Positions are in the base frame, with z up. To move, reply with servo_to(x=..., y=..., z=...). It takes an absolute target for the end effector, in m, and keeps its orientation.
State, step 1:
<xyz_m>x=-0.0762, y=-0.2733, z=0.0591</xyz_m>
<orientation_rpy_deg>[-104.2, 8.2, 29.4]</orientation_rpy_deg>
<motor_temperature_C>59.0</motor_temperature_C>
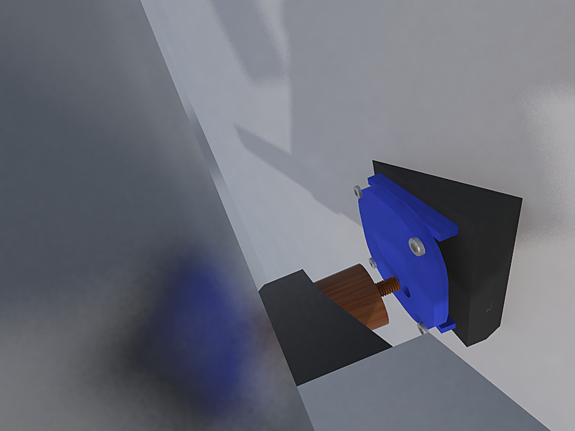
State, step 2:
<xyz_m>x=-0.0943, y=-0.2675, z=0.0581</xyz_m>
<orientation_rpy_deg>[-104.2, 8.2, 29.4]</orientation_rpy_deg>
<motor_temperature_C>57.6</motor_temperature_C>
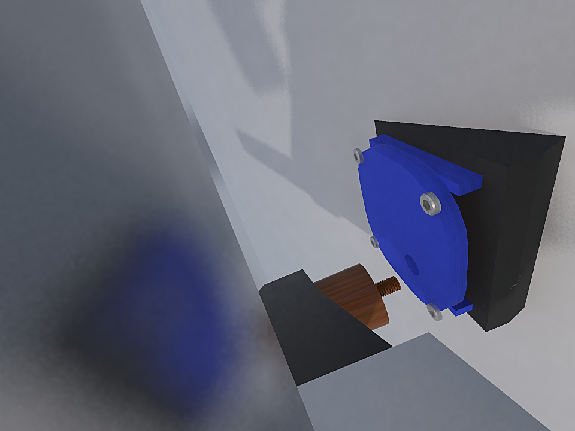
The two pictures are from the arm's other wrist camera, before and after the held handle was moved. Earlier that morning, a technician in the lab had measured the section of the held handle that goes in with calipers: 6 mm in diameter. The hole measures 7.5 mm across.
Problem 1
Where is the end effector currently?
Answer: x=-0.0943, y=-0.2675, z=0.0581
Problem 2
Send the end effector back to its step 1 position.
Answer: servo_to(x=-0.0762, y=-0.2733, z=0.0591)
